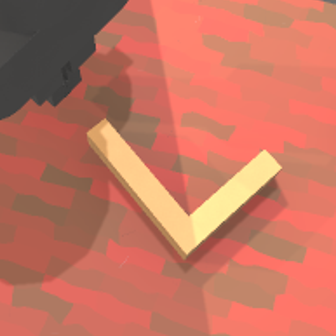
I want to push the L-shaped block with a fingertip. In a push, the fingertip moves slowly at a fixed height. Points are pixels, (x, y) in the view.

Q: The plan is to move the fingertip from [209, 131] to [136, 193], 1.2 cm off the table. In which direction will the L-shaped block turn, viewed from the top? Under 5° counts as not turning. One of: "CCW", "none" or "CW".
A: CCW
